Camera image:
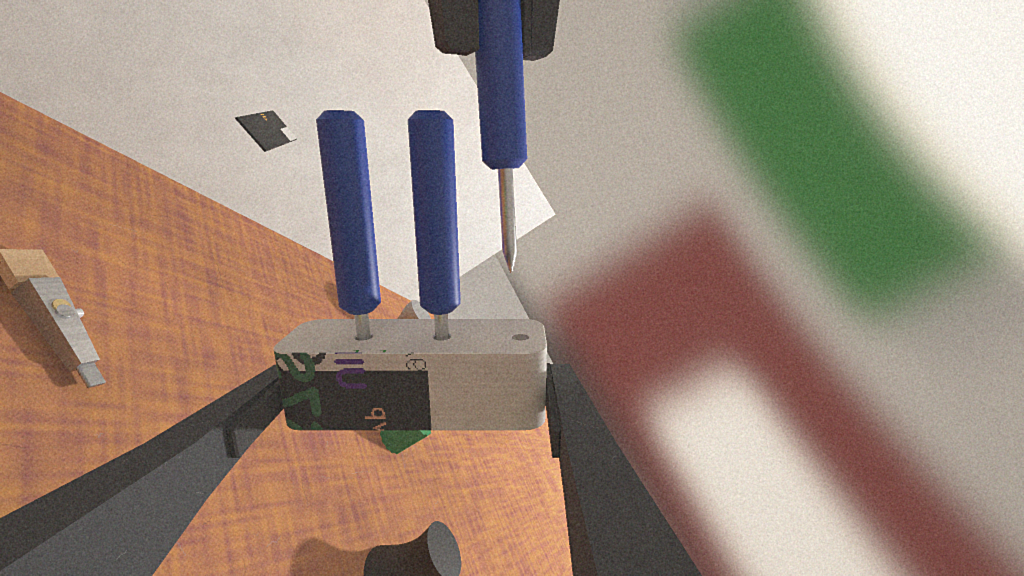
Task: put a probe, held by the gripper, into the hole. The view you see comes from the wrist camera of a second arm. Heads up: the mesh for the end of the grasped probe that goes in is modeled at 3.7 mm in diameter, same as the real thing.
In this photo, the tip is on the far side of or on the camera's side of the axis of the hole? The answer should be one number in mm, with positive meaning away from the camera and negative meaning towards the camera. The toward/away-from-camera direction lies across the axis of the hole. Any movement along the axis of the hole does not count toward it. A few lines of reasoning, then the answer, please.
Tip at (510, 272), hole at (520, 336)
Gap along the axis ≈ 19.6 mm
Pushed straight in, it lands at (511, 344)
Its miss has a component of 7.6 px towards the camera
Scale that way ≈ 1.52 px/mm
Offset = 7.6 / 1.52 = 5.0 mm
=> -5.0
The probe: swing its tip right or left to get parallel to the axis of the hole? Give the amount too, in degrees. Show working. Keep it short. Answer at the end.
Tip at (510, 272)
50 mm back along its center line: (499, 56)
If it were straight, that would be at (509, 52)
The difference has a component of 11.3 px left
At about 4.48 px/mm, that's 11.3 / 4.48 = 2.5 mm
Its tail end leans asin(2.5 / 50) = 3° that way, so its tip points right
=> Left, 3 degrees
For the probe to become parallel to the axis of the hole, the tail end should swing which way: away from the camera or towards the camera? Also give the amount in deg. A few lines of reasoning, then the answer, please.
If it were straight, the probe would be seen about 74° from end-on
It's seen about 79° from end-on
Its tail end leans 79 - 74 = 5° away from the camera, so its tip points towards the camera
=> Towards, 5 degrees
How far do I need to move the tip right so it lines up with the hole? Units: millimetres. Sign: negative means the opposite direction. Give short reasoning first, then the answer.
Tip at (510, 272), hole at (520, 336)
Gap along the axis ≈ 19.6 mm
Pushed straight in, it lands at (511, 344)
Its miss has a component of 9.4 px left
Scale that way ≈ 3.72 px/mm
Offset = 9.4 / 3.72 = 2.5 mm
=> 2.5
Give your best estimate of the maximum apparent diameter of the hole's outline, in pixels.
17 px
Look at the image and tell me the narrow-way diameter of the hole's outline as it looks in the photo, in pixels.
7 px
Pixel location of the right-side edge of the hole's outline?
(529, 336)
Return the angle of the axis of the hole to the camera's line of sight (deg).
67 degrees
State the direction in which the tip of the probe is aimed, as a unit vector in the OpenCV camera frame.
[0.05, 0.97, 0.22]
